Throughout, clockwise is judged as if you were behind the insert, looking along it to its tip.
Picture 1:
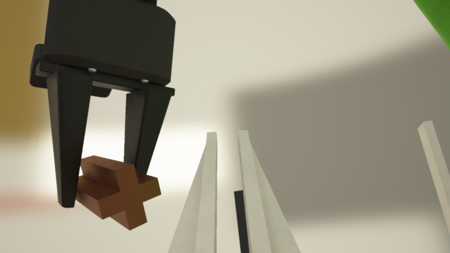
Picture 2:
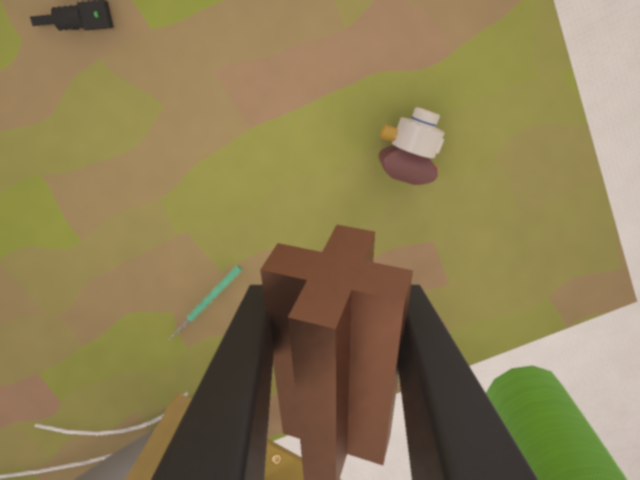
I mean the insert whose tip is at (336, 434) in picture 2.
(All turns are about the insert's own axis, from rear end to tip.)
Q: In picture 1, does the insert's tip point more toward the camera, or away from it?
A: toward

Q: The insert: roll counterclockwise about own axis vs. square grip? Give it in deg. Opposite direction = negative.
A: -19
